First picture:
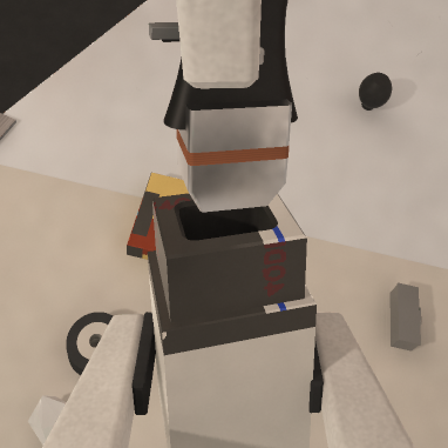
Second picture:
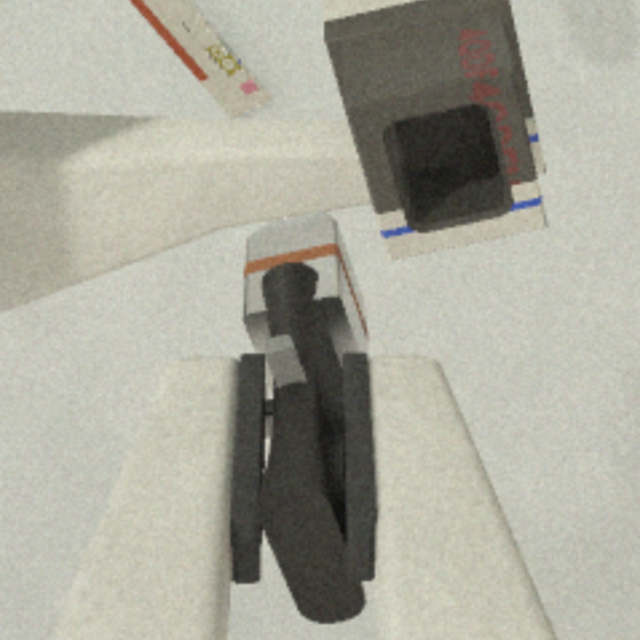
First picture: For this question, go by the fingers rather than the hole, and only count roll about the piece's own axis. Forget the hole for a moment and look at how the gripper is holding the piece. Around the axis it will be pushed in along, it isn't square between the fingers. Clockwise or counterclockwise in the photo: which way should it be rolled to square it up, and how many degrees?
clockwise, 15 degrees

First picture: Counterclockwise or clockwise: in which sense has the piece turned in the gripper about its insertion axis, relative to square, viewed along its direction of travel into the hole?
Counterclockwise

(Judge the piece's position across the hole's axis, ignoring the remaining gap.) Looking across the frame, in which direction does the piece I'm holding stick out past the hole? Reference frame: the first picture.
To the right.

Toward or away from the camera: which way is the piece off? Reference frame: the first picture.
Toward the camera

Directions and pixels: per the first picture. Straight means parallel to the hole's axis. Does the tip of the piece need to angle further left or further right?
Further right
